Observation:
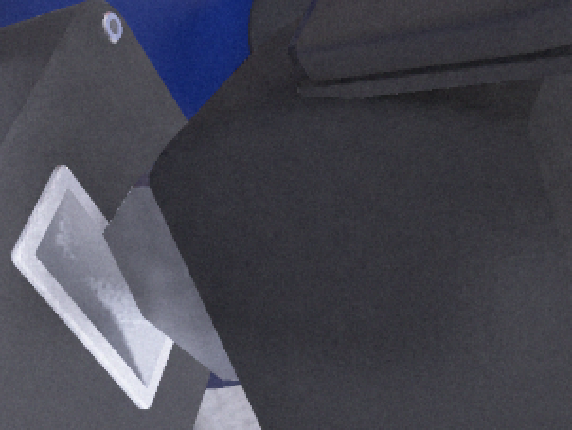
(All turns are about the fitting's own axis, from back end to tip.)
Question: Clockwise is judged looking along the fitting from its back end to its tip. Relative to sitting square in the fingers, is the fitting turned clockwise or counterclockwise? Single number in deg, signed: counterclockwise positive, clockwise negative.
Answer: -16.4

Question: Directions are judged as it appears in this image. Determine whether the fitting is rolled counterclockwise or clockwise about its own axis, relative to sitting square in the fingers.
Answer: Clockwise

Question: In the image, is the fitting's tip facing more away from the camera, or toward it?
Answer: Away
